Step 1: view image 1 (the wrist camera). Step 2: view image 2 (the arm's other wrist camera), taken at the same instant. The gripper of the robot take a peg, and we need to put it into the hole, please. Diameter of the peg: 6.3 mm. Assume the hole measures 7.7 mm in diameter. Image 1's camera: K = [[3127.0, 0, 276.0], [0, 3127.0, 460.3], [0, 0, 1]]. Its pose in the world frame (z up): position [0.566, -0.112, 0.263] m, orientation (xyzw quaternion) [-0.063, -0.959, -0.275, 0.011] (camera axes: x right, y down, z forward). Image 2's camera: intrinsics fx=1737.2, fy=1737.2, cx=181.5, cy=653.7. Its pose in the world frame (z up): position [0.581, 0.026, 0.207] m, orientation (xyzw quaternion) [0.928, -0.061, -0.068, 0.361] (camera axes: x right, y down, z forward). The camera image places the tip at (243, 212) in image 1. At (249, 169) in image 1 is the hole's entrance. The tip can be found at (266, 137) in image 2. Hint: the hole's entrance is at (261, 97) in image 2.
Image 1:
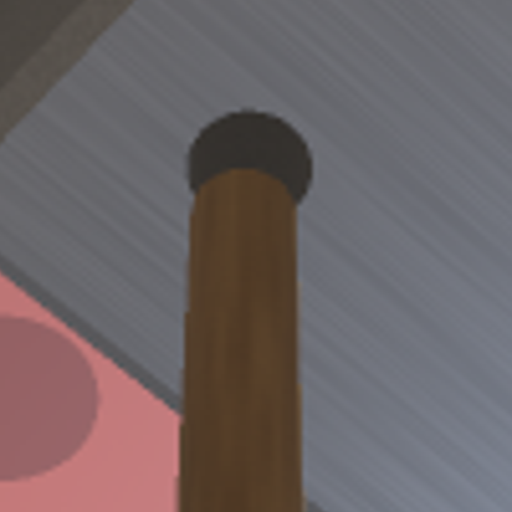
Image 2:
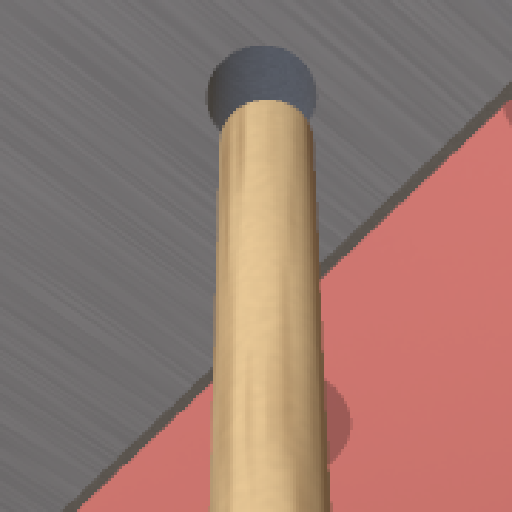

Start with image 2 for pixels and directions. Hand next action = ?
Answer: It's lined up and straight, so push it straight in.

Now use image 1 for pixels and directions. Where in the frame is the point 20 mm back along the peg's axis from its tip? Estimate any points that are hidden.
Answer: (241, 366)

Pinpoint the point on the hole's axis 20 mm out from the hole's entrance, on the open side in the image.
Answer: (247, 315)

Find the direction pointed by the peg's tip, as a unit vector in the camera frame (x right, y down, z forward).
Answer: [0.00, -0.48, 0.88]

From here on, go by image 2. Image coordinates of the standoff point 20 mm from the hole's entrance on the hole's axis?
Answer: (263, 256)

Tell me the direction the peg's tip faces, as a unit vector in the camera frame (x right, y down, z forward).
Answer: [0.03, -0.71, 0.70]

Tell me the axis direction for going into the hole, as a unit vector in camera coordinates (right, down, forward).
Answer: [0.03, -0.71, 0.70]

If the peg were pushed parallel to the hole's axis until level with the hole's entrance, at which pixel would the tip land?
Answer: (265, 94)

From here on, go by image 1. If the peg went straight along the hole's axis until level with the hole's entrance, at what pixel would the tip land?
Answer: (244, 172)

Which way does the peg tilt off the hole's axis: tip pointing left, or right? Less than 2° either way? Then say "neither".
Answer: neither

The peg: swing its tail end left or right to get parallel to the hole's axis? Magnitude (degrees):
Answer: 0°
